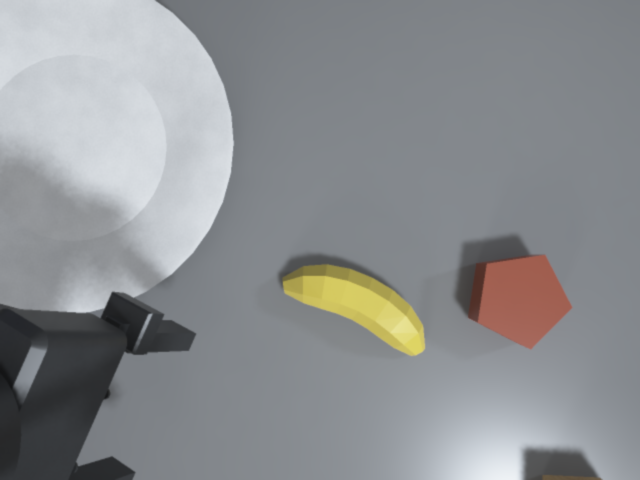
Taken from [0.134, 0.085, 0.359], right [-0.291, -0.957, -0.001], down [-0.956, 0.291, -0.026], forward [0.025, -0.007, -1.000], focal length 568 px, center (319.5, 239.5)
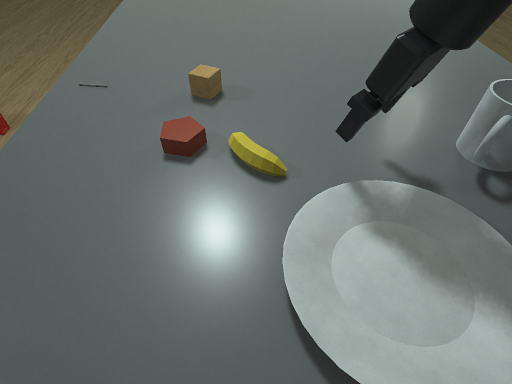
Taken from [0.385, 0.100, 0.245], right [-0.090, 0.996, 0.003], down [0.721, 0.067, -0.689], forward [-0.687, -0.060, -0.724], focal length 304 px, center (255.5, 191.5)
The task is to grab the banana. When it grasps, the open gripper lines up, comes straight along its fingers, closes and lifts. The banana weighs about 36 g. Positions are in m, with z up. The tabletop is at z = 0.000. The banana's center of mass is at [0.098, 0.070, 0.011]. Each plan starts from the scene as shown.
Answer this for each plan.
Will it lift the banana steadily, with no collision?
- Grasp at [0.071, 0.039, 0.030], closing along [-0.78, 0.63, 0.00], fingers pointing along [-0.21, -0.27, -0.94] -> No
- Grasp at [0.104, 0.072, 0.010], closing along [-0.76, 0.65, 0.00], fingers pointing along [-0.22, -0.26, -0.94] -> Yes
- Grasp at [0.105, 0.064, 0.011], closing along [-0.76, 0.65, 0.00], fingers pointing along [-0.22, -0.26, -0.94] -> Yes
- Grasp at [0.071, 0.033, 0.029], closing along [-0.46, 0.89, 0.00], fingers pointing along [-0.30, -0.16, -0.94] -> No
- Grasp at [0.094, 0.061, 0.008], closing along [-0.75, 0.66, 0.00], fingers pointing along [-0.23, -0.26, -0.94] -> Yes
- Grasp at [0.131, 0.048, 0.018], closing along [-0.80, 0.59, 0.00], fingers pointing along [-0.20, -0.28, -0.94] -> No
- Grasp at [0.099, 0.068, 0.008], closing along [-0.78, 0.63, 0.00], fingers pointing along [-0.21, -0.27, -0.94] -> Yes
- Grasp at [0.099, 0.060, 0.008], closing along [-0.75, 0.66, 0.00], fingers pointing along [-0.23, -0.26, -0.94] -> Yes
